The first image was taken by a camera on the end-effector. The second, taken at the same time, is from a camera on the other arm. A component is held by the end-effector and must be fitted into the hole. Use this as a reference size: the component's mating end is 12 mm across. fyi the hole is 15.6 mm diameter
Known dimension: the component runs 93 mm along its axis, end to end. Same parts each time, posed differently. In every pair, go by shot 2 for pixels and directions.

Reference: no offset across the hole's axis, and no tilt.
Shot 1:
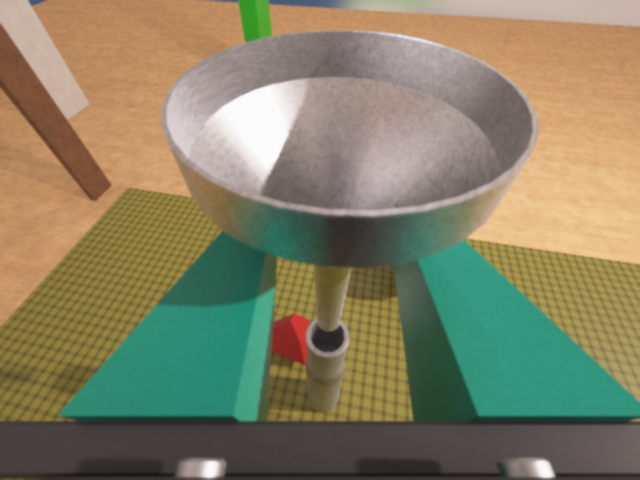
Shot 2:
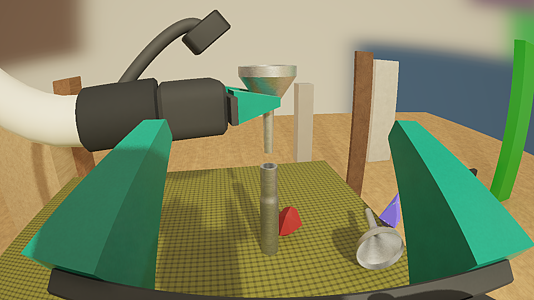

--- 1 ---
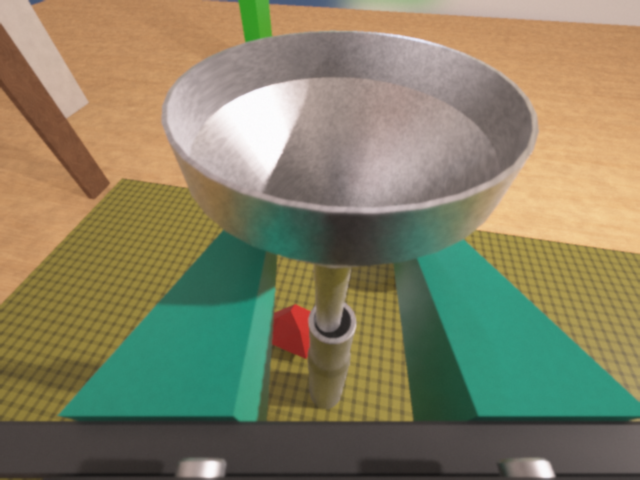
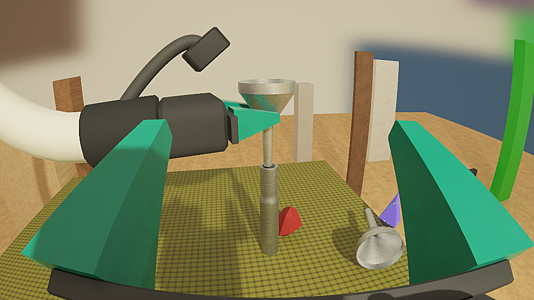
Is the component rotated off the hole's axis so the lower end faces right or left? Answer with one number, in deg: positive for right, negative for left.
0

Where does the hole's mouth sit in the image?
[268, 165]

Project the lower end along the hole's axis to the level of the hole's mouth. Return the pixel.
[267, 165]

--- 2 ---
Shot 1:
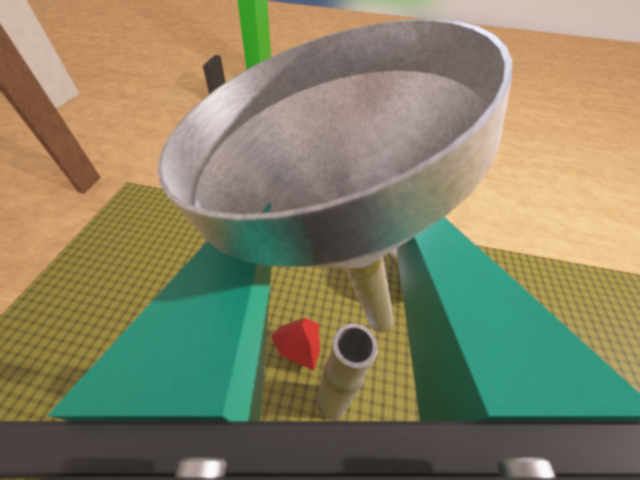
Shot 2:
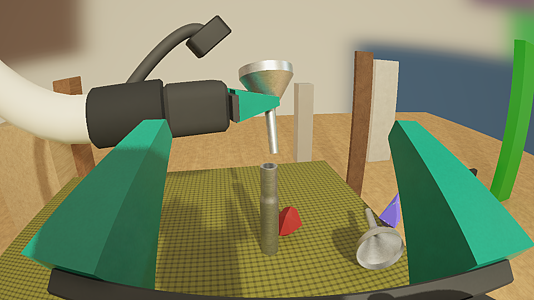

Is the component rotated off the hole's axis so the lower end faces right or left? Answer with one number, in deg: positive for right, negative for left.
5

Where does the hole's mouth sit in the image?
[268, 165]

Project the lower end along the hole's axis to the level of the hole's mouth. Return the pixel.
[274, 168]

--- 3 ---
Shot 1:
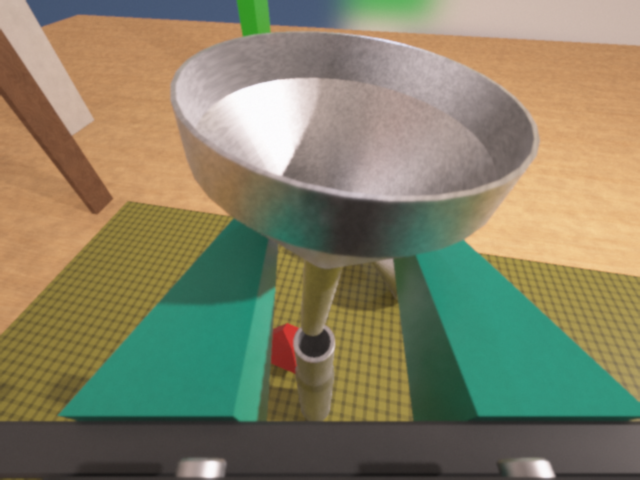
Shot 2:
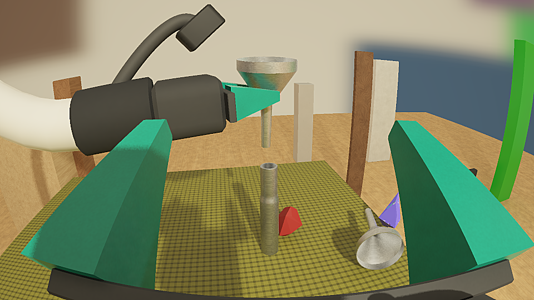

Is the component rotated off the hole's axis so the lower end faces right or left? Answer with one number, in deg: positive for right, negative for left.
-2

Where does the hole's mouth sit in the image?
[268, 165]

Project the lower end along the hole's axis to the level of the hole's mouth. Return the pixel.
[266, 166]
